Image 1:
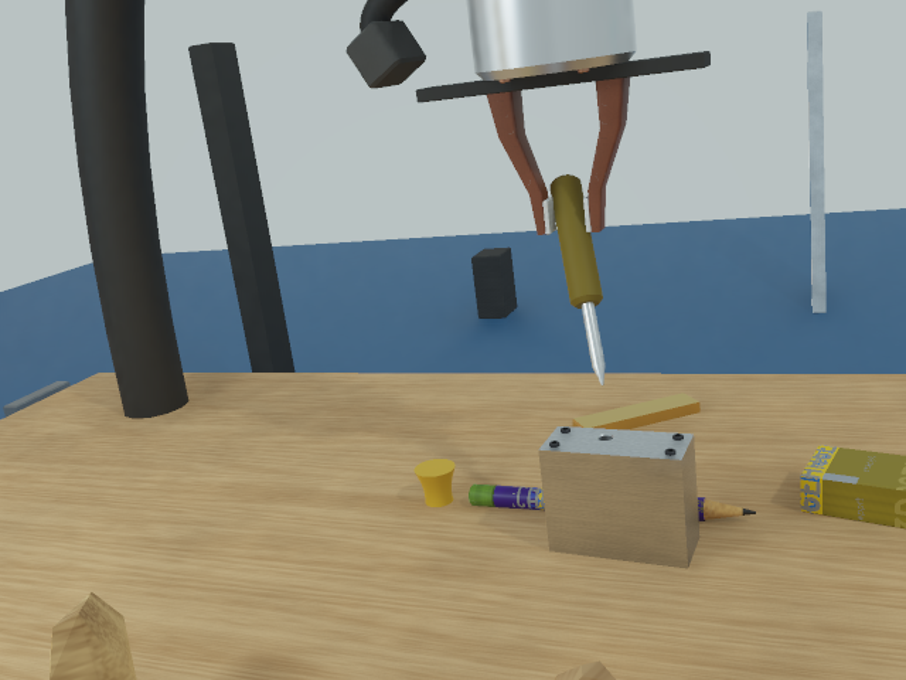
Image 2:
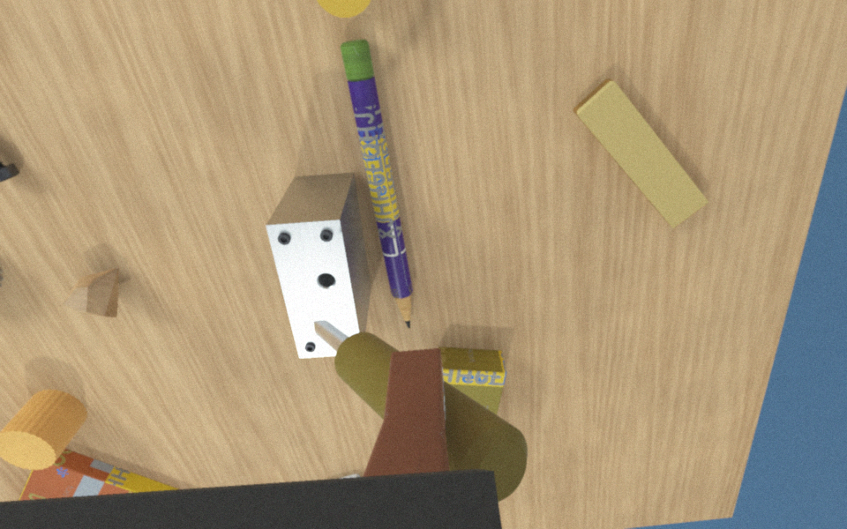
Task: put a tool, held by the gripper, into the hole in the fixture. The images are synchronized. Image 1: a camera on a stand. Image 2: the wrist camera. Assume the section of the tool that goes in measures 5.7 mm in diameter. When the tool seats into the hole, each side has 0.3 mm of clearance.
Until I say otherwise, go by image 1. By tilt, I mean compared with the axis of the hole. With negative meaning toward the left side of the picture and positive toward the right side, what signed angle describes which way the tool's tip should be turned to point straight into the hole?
-5°

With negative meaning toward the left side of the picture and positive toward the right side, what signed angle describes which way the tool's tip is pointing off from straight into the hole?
+5°

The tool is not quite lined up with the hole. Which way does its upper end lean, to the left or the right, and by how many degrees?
To the left, 5°

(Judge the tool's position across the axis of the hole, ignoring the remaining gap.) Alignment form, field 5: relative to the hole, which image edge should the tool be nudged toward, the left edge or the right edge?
Left edge

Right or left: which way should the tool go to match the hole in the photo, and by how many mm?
Left, 1 mm

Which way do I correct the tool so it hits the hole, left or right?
left

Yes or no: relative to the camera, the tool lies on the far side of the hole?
No

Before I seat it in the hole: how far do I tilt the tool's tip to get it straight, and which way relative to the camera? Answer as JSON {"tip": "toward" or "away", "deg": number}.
{"tip": "away", "deg": 34}

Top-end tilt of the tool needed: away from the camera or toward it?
The top end needs tilting 34° toward the camera.
